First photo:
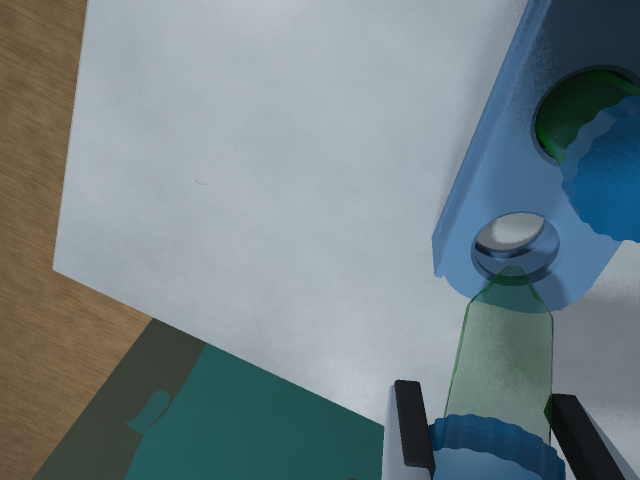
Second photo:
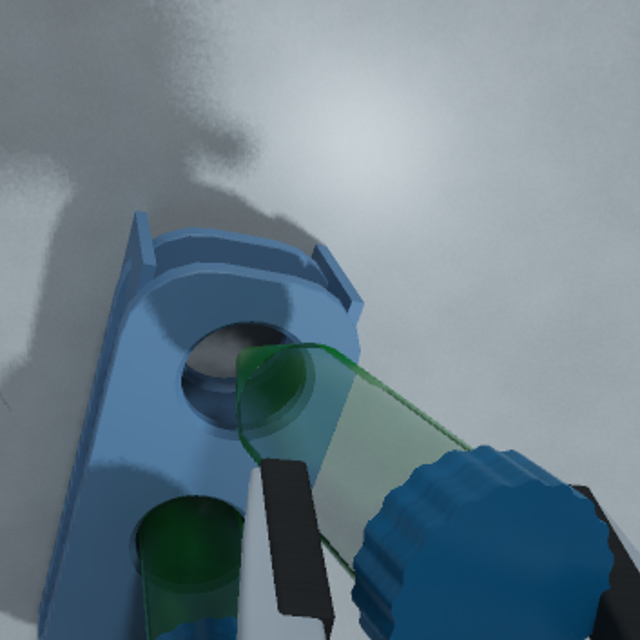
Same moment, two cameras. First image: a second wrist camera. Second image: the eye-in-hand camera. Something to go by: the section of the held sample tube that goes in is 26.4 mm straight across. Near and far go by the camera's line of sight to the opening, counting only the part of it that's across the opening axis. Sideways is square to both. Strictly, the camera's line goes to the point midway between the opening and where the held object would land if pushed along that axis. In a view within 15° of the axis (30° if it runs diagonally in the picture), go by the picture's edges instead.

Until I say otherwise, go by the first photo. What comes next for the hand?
Swing the held sample tube's rear end 16° to the right and 3° nearer to the camera, pivoting on its tip. Move the held sample tube 3.4 mm to the right and 6.5 mm nearer to the camera. Then guide it straight in.
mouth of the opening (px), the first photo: (517, 250)
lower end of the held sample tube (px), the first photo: (513, 271)
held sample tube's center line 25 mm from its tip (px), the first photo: (507, 322)
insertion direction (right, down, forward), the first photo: [0.19, -0.51, 0.84]
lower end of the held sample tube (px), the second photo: (249, 360)
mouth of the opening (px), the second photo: (245, 382)
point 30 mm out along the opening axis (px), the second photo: (274, 473)
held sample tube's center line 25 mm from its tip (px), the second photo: (303, 411)
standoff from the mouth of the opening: 2.4 mm
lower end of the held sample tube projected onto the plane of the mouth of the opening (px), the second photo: (247, 354)
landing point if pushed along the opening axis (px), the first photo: (512, 267)
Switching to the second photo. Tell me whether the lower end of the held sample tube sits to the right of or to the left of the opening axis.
right
